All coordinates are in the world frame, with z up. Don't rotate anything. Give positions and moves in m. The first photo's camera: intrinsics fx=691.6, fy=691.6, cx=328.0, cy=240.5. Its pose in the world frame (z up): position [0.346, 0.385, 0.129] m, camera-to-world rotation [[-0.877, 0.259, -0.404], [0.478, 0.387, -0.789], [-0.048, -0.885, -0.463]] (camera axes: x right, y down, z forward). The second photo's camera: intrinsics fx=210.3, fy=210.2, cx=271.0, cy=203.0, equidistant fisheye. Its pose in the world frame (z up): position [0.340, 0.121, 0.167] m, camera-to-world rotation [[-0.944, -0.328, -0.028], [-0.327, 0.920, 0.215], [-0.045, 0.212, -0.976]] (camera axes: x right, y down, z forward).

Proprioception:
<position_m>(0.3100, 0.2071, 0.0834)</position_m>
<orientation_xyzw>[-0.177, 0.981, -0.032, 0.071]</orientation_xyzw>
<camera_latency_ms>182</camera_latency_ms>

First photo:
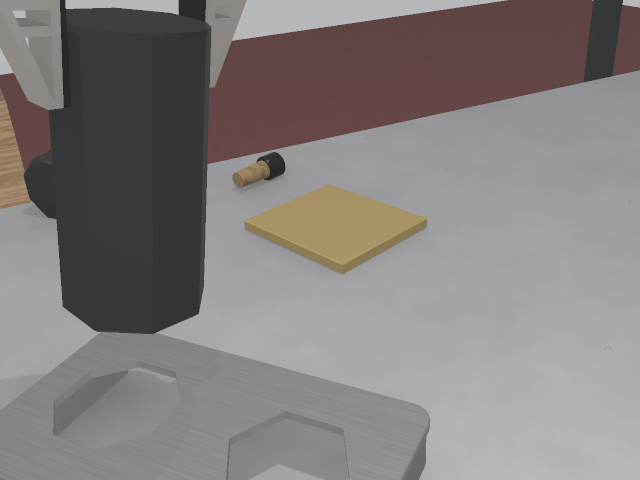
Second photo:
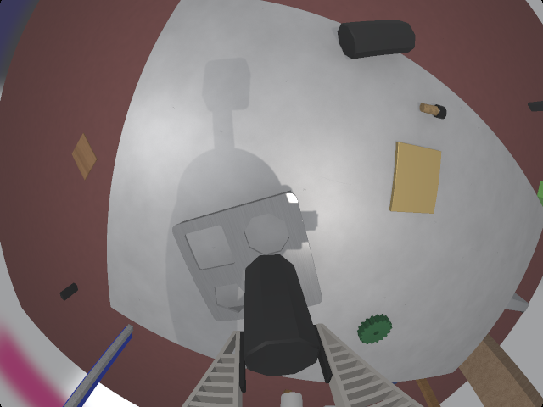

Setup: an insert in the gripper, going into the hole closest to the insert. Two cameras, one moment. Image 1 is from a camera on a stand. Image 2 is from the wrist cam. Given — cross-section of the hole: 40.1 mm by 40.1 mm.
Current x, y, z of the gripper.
(0.3100, 0.2071, 0.0834)
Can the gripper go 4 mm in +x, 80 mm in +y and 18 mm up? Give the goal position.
(0.3140, 0.2871, 0.1014)
